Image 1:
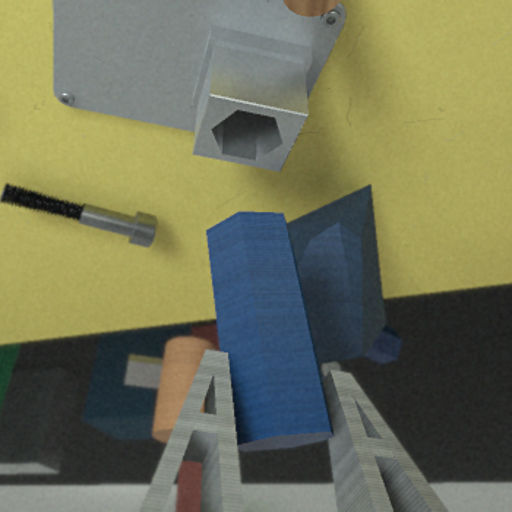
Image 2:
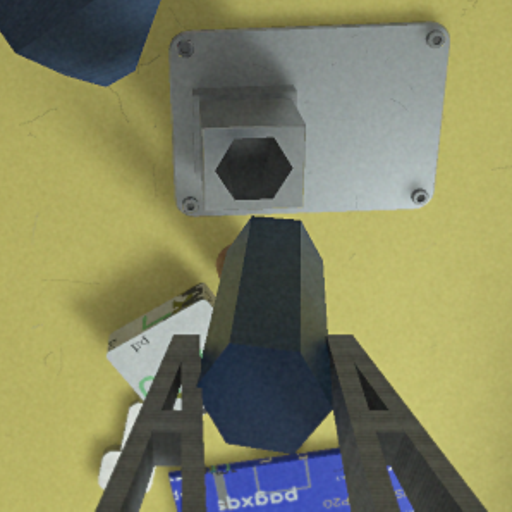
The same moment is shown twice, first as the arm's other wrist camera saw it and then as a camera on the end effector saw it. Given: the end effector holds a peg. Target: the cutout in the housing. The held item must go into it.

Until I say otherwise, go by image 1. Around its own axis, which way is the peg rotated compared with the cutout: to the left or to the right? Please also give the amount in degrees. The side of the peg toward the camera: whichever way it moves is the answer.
Right, 2 deg
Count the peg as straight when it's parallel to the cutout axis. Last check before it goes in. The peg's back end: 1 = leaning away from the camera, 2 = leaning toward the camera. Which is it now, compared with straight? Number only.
1
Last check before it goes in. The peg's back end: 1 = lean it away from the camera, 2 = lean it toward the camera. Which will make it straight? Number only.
2
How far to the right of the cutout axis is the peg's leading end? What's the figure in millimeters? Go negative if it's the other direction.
1.0
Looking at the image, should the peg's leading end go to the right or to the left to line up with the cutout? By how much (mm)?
Left, 1.0 mm
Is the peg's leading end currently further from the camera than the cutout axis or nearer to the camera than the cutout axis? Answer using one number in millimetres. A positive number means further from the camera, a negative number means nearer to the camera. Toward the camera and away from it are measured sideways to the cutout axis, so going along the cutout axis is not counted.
-4.3
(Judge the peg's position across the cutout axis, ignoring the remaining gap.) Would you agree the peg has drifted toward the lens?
Yes
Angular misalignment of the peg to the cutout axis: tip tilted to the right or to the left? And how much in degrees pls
Left, 10 deg
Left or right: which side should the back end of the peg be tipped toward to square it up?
Left
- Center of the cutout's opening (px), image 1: [247, 136]
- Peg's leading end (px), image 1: [248, 231]
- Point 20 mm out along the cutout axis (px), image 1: [246, 187]
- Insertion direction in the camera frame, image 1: [0.07, -0.74, 0.67]
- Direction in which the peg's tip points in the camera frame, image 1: [-0.10, -0.81, 0.57]
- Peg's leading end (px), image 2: [274, 255]
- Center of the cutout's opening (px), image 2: [254, 169]
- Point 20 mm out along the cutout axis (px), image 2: [263, 202]
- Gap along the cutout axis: 37.7 mm
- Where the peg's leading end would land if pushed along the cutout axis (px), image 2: [254, 183]
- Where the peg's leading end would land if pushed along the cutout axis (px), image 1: [250, 126]
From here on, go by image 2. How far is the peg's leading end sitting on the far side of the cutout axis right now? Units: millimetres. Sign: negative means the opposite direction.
4.3
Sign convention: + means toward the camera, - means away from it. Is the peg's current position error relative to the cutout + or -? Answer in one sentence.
The error is -.
